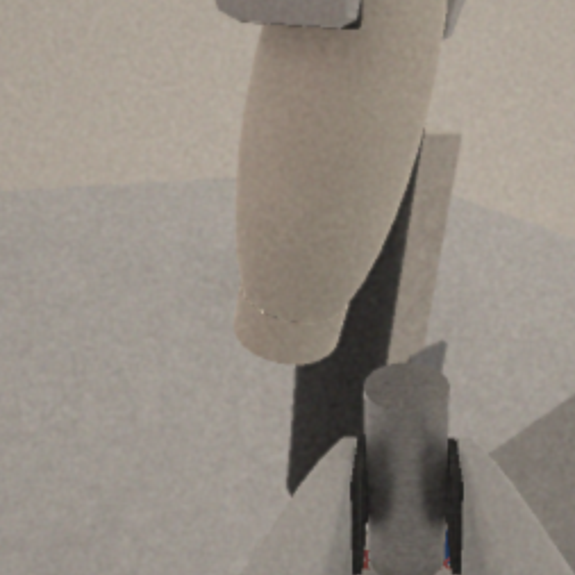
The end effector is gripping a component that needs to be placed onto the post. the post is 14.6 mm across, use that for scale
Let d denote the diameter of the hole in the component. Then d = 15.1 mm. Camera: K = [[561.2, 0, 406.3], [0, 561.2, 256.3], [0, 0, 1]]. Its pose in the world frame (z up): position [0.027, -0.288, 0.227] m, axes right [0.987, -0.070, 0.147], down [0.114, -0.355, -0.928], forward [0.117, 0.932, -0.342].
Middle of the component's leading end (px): (286, 329)
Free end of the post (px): (406, 385)
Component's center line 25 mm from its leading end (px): (314, 211)
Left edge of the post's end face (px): (363, 388)
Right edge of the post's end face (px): (448, 382)
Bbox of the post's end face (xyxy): [363, 362, 449, 411]
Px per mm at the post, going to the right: 5.9
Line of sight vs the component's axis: 50.4°
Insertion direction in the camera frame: [0.00, 0.94, 0.35]
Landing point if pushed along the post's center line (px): (288, 353)
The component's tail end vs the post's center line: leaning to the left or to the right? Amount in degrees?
Right, 15.0°
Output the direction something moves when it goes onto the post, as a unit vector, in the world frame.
[0.15, 0.00, -0.99]
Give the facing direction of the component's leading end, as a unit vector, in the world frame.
[-0.13, 0.18, -0.97]
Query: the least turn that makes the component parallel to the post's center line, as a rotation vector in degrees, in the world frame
[-11, -16, -2]
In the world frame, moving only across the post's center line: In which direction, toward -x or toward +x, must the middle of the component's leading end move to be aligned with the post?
+x
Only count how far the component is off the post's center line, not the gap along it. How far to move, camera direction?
13 mm toward the camera.
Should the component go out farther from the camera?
No
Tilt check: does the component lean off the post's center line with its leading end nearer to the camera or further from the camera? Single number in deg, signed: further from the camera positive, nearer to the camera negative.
12.0
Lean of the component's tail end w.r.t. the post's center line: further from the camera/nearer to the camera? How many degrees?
Nearer, 12.0°
